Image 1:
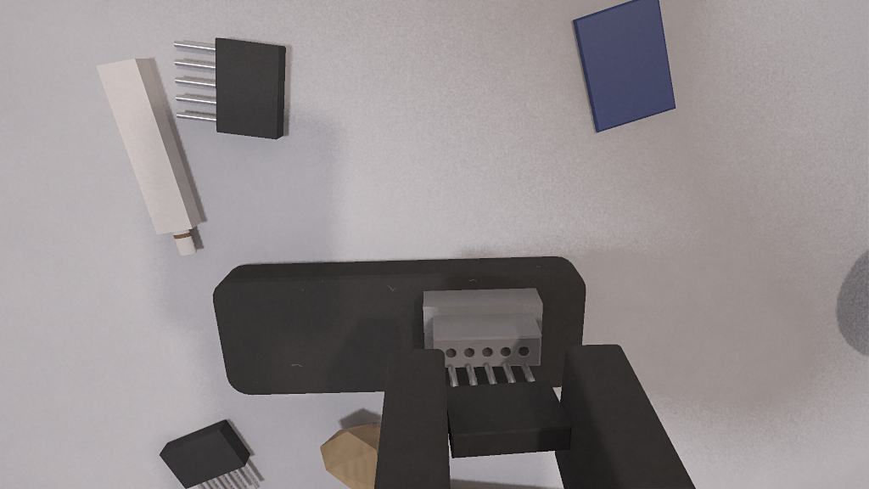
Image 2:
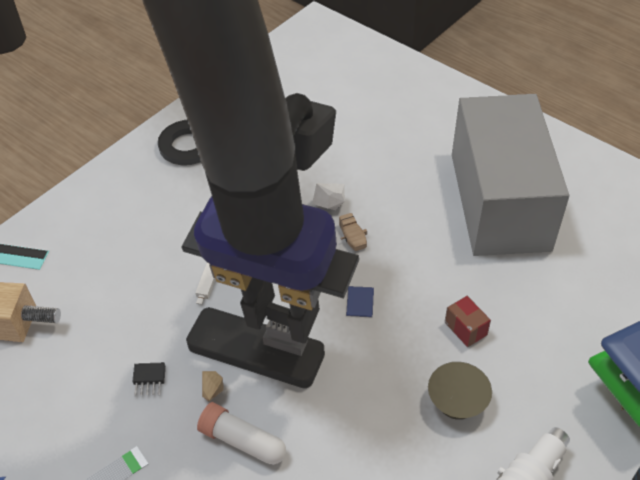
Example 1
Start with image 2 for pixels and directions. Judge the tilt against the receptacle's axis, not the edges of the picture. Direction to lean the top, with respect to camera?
Away from the camera.

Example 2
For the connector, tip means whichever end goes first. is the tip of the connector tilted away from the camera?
yes

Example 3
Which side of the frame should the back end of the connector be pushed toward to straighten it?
Left

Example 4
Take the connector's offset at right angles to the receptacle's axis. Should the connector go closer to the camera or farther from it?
Farther

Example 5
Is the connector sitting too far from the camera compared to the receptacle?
No

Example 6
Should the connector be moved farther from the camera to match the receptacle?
Yes

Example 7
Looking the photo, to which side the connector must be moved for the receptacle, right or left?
Right
